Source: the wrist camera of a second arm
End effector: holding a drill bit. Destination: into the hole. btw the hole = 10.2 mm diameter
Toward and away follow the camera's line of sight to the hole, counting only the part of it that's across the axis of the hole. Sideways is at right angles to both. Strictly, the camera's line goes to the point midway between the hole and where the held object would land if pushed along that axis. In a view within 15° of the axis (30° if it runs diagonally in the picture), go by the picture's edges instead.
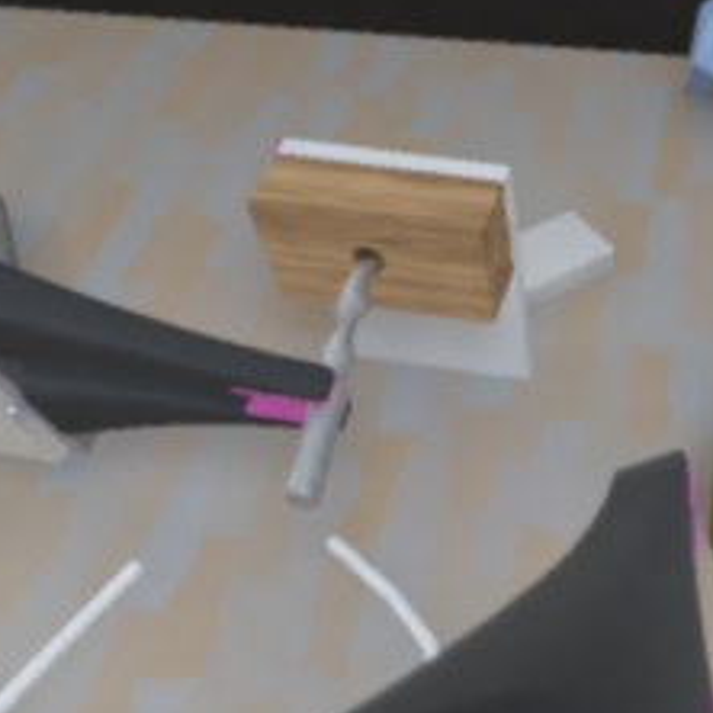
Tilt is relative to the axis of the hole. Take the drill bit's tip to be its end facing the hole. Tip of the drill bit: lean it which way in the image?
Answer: Right
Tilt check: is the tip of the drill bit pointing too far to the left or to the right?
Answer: left
